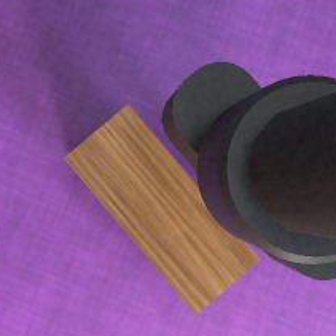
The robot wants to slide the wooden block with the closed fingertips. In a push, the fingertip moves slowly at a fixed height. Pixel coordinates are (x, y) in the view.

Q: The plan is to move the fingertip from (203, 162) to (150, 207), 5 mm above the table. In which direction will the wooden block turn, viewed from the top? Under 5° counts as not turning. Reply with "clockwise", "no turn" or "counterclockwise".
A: no turn
